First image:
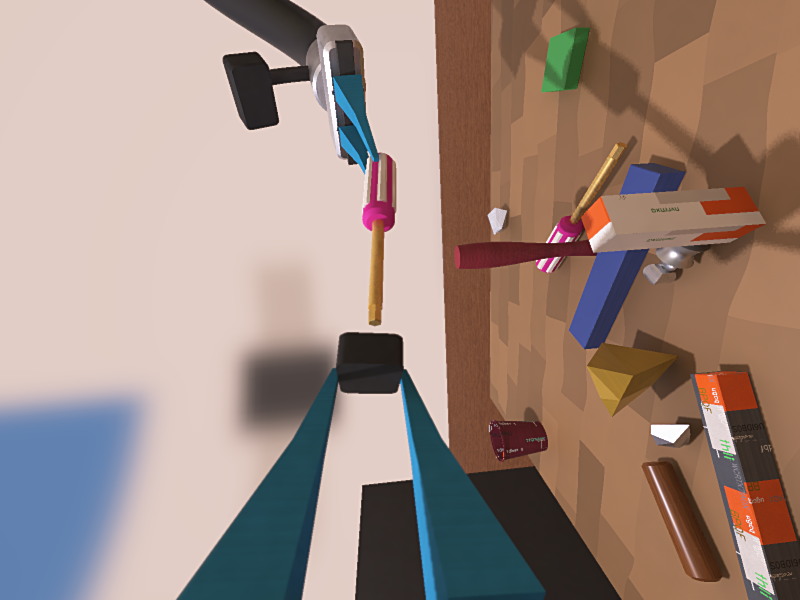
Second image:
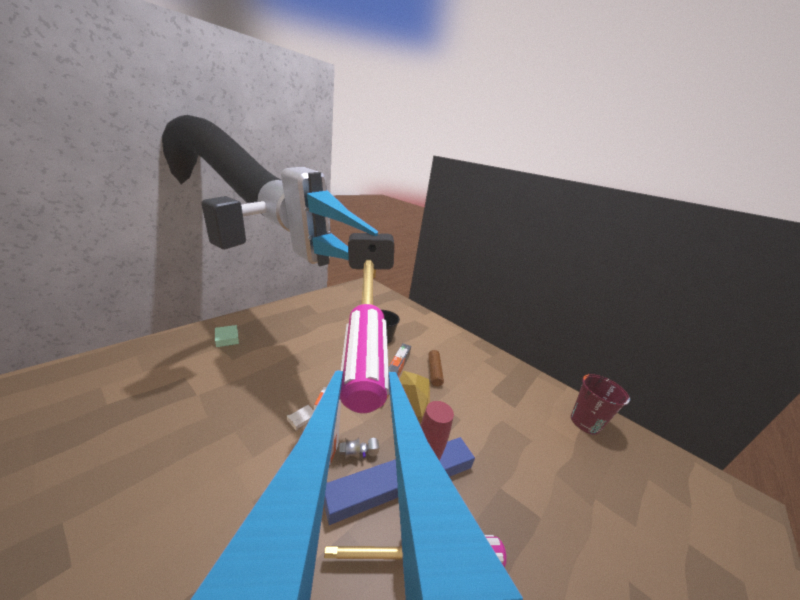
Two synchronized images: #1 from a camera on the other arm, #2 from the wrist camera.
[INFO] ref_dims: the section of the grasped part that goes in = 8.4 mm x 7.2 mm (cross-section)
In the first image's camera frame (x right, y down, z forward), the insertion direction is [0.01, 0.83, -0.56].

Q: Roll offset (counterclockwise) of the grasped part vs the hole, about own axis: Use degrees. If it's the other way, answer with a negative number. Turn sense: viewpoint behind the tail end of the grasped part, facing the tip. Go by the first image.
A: 0

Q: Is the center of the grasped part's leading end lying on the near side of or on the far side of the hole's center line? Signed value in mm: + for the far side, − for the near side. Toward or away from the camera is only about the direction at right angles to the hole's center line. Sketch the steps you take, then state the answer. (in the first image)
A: The first image: tip at (374, 323), hole at (357, 351)
The second image: tip at (368, 263), hole at (372, 248)
Let g be the gap along the axis, d the offset away from the first image's camera, and s the offset to the right in the first image
s ≈ 8.5 mm
In the first image it looks 15.9 mm out along the axis: 0.91 g - 0.41 d + 0.01 s = 15.9
In the second image it looks -2.9 mm across the axis (right is positive): 1.0 d + 0.04 s = -2.9
Solving: g = 15.9 mm, d = -3.2 mm
Final answer: -3.2
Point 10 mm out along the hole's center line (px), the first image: (358, 334)
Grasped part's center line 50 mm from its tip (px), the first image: (377, 256)
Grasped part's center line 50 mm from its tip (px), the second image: (367, 292)
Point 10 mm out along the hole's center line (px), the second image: (372, 252)
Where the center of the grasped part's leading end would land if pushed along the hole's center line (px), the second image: (368, 256)
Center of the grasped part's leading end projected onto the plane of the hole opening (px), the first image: (373, 349)
